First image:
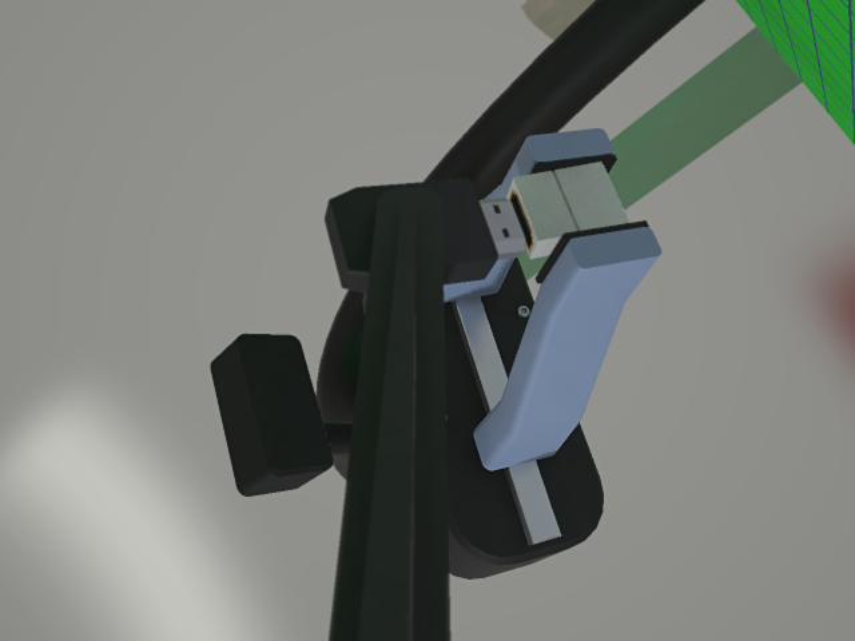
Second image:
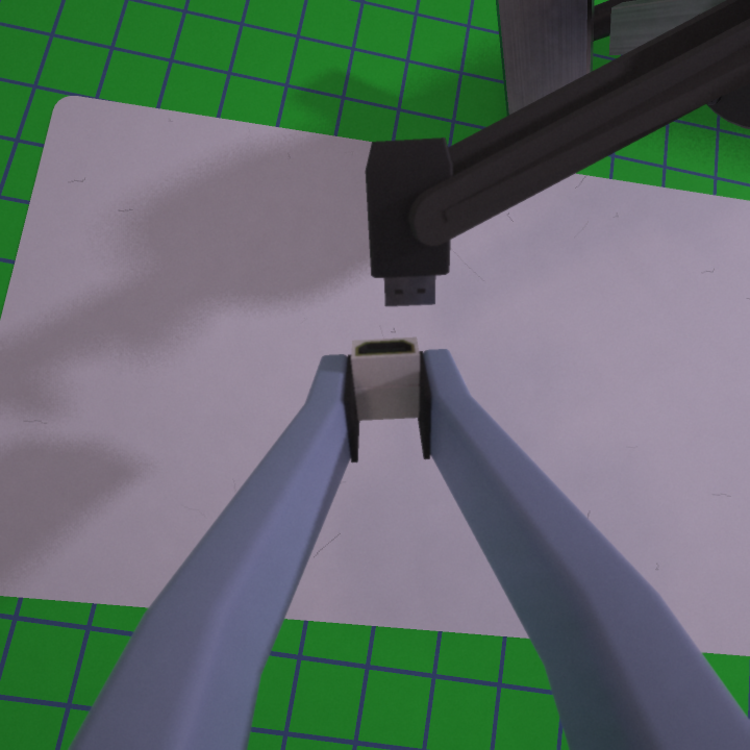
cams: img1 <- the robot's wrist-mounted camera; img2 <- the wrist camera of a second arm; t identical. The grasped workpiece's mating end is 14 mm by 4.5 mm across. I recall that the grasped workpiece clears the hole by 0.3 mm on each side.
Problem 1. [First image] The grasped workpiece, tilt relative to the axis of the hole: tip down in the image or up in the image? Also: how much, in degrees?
down, 4°
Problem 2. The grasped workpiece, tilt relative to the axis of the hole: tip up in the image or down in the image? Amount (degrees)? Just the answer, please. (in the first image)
down, 4°
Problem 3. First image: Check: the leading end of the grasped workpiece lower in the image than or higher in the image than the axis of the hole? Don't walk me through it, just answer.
lower
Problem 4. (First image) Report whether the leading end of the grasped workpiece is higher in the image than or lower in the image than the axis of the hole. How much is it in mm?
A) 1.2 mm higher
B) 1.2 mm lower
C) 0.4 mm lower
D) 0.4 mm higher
B
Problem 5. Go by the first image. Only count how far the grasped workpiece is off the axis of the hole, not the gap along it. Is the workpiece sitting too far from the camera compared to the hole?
No
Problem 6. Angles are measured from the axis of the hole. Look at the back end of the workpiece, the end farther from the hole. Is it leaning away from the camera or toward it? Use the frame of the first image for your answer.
Toward it
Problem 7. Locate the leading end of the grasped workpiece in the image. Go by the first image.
(514, 224)
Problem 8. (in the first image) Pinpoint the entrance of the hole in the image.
(521, 218)
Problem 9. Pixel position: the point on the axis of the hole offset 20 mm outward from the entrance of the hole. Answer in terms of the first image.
(442, 233)
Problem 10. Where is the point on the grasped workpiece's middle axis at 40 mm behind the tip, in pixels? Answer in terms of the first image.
(339, 243)
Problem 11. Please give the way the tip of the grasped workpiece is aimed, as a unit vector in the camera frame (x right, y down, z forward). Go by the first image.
[0.93, -0.13, 0.35]
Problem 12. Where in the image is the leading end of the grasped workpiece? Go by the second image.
(409, 303)
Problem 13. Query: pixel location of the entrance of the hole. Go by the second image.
(384, 347)
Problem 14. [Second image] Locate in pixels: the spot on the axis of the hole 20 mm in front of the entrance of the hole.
(381, 280)
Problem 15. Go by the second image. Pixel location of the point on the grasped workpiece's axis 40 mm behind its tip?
(407, 143)
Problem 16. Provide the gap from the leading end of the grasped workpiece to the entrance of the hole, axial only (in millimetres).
6.8 mm
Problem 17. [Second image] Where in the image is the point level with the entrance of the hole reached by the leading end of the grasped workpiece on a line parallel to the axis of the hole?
(409, 324)
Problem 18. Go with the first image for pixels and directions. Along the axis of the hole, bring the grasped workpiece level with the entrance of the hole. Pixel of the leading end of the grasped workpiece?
(543, 219)
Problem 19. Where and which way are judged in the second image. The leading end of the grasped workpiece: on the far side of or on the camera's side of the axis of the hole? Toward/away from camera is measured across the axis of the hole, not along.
far side
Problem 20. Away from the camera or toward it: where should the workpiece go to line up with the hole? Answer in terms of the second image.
Toward it
